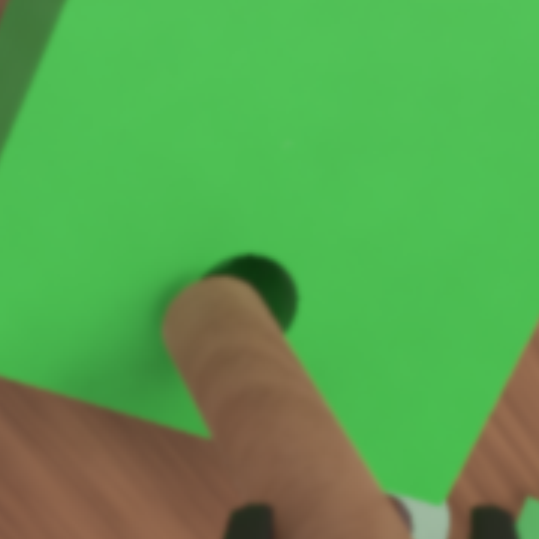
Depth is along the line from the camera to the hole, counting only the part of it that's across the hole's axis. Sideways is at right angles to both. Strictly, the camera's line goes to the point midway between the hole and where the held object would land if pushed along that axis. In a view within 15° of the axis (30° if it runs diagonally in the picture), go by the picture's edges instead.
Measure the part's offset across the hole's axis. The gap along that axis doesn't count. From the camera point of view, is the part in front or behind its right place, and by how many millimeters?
In front, 2.2 mm
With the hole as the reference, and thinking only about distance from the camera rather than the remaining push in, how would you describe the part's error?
Closer to the camera than the target
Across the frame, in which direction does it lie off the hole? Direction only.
left
